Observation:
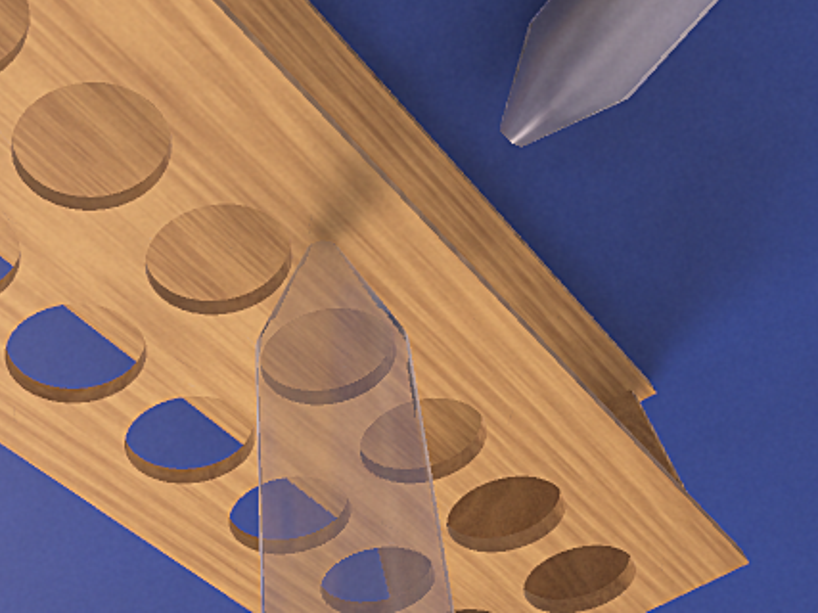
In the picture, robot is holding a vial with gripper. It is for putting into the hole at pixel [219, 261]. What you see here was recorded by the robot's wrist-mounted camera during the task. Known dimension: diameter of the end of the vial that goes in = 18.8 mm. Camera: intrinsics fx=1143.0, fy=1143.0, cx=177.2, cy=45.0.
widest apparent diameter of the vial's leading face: 35 px
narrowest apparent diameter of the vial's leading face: 25 px
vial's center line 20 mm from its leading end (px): (334, 373)
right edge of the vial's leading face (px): (340, 251)
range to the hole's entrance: 15.8 cm
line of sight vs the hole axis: 43°
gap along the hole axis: 2.0 mm
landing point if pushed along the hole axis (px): (320, 243)
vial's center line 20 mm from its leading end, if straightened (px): (353, 368)
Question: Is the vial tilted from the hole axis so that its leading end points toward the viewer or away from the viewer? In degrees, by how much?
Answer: 1° toward
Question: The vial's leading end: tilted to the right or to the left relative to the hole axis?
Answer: right
